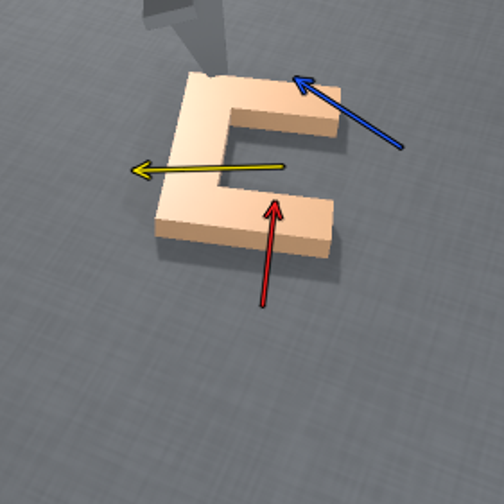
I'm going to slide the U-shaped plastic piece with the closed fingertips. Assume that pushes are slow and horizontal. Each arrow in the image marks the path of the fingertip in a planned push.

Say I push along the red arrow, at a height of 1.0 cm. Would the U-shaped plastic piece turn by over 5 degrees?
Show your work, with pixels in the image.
The push goes from [262, 305] to [275, 203].
In the image, it goes mostly up.
The center of mass is at [238, 156].
The push's line passes right of the center of mass.
Pushing up, right of the center of mass, turns it counterclockwise.
Answer: Yes.
